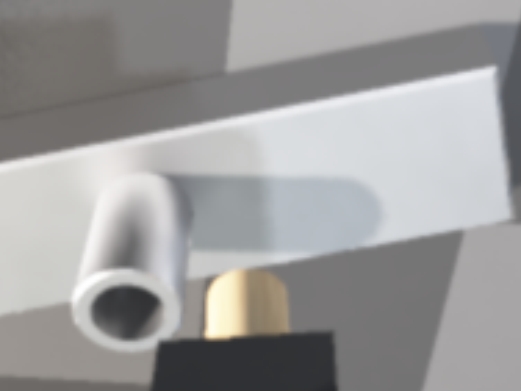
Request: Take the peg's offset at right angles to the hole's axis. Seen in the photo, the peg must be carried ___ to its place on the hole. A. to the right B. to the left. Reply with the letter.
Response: B
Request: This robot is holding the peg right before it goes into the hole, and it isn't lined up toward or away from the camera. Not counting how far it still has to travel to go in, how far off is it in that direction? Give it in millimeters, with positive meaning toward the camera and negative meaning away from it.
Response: +21.9 mm
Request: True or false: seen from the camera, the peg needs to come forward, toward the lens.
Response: False
